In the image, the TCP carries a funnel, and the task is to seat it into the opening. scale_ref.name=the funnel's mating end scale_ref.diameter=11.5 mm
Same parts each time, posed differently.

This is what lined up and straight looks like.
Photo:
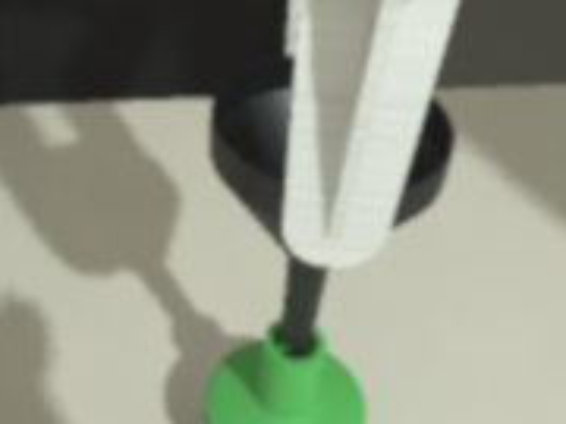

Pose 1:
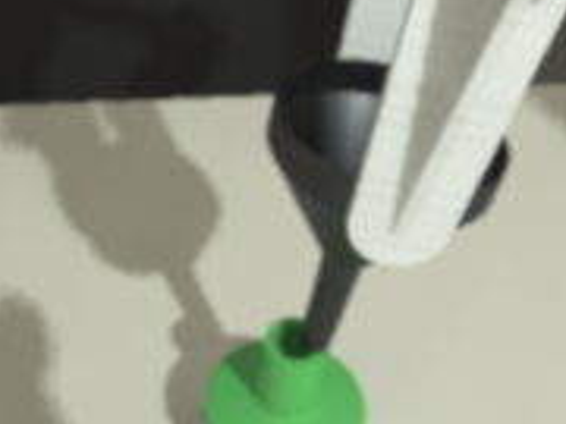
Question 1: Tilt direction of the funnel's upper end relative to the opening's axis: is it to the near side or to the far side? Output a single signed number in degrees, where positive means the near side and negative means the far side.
-3.2
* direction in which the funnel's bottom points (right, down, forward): [-0.19, 0.82, 0.54]

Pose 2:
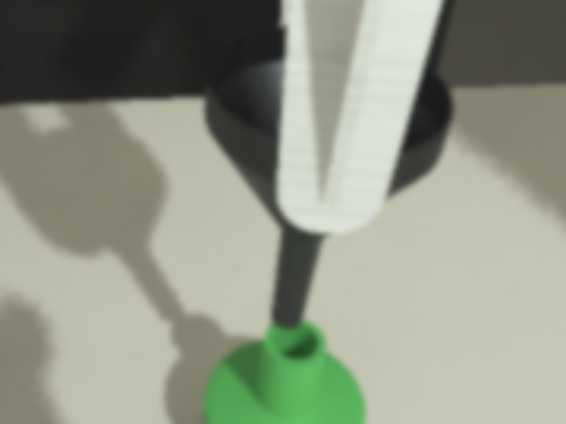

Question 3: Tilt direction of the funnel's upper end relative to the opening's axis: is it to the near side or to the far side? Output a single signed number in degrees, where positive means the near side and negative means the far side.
-1.7
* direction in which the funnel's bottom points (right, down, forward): [-0.10, 0.82, 0.56]

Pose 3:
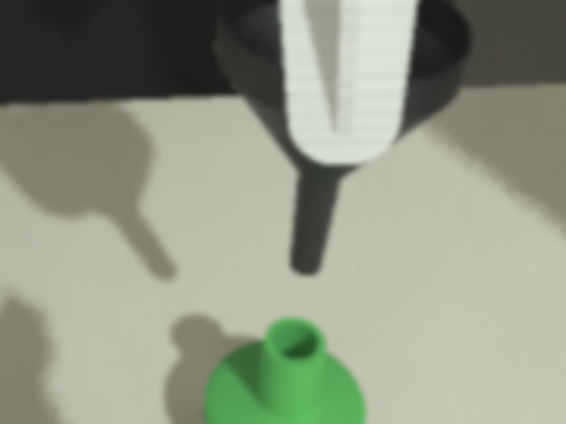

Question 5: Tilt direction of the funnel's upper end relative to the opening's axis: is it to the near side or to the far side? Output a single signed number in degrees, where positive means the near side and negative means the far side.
0.0
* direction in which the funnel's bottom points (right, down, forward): [-0.07, 0.81, 0.58]

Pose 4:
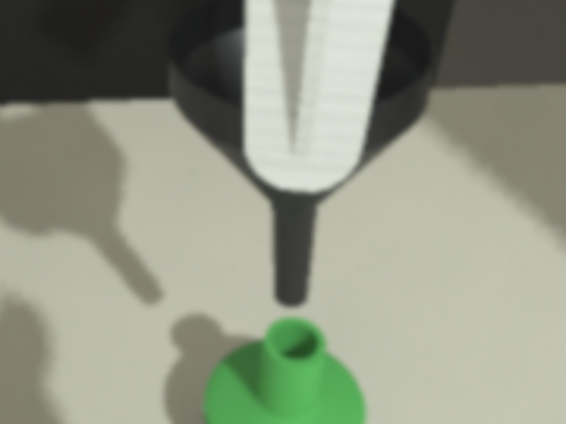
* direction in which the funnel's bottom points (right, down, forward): [0.01, 0.82, 0.57]

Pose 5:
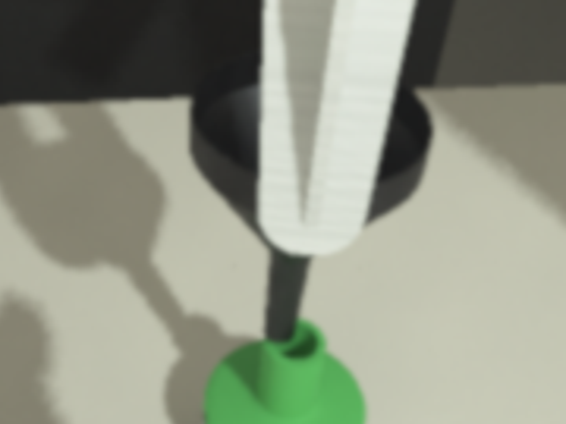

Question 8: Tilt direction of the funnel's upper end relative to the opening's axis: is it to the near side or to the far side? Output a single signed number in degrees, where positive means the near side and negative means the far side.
0.0
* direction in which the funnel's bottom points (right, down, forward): [-0.07, 0.81, 0.58]

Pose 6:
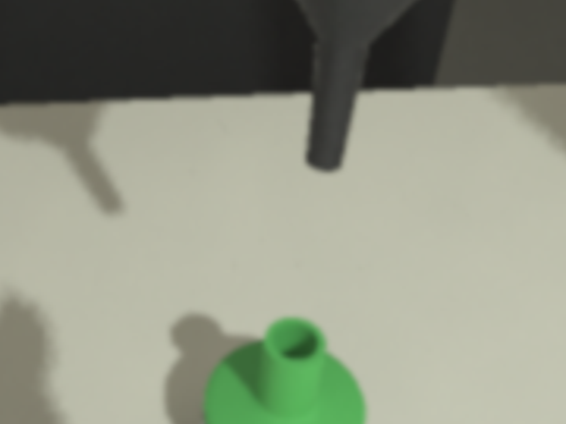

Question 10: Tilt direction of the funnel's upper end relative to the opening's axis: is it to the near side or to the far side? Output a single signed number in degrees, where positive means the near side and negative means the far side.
-5.5
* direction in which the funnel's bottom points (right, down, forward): [-0.09, 0.86, 0.50]

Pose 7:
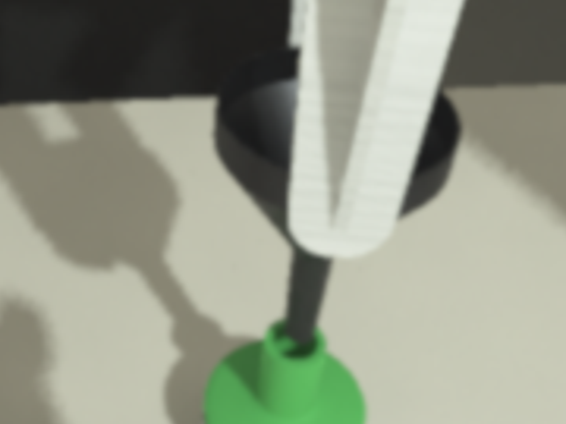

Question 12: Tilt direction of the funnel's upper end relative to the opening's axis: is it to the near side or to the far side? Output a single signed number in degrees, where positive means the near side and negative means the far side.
-0.2
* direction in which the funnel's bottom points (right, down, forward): [-0.08, 0.81, 0.58]
